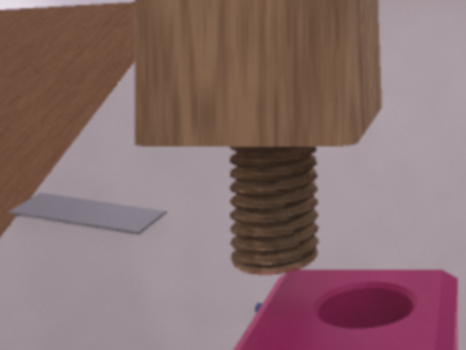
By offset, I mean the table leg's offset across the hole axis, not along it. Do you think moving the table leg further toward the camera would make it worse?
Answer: No
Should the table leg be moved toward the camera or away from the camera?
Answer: toward the camera
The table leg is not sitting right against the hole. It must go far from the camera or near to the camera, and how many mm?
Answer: Near to the camera, by 5.4 mm.
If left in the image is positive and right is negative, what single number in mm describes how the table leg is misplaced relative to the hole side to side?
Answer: +10.0 mm
